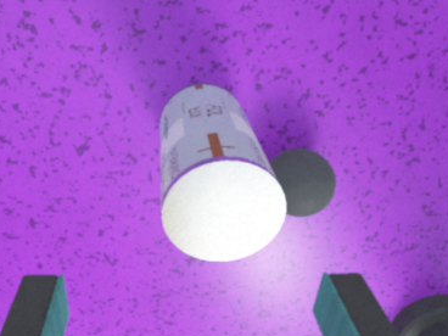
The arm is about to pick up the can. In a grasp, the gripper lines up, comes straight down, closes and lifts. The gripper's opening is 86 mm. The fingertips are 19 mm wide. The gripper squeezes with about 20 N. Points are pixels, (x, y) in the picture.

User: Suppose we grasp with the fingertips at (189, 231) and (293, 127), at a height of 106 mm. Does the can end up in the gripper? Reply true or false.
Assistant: false
